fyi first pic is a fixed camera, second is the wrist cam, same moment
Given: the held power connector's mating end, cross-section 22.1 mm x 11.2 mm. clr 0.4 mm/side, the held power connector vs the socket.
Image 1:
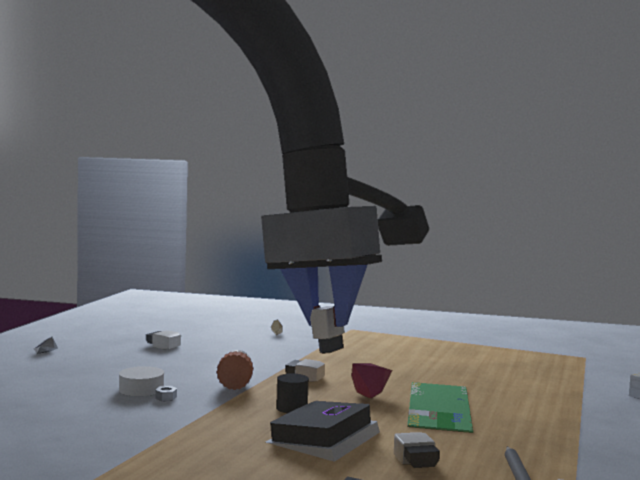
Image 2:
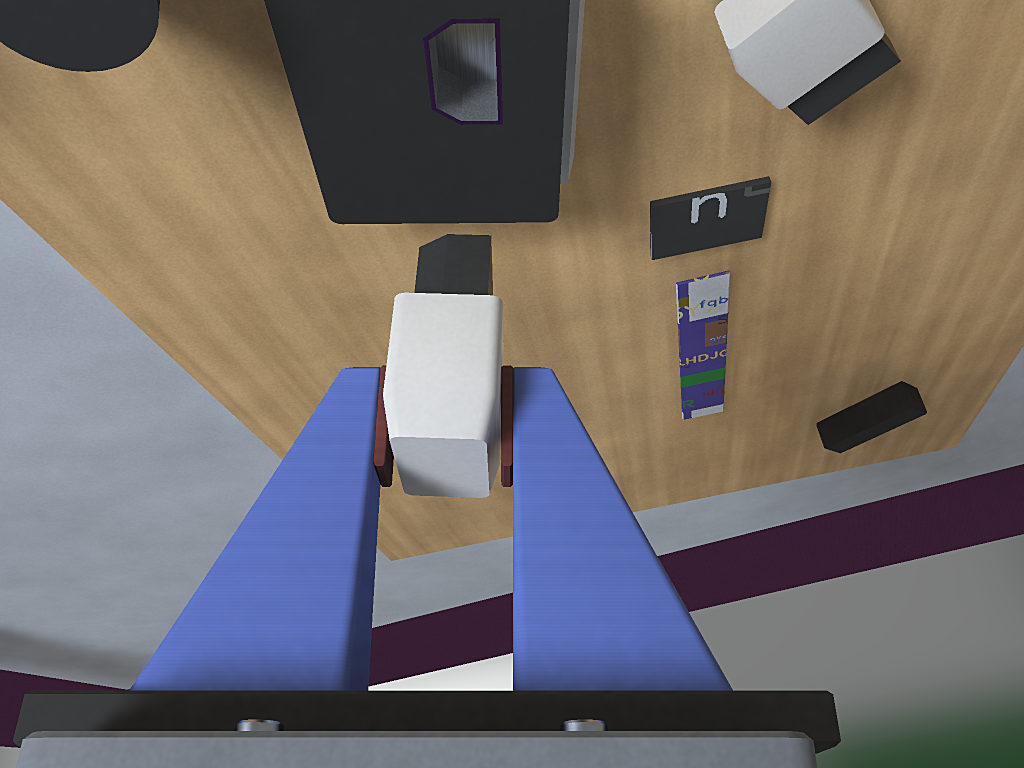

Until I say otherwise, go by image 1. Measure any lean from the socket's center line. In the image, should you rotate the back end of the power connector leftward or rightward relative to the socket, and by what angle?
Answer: Rightward, 1.8°
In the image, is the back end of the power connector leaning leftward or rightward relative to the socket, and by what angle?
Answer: Leftward, 1.8°
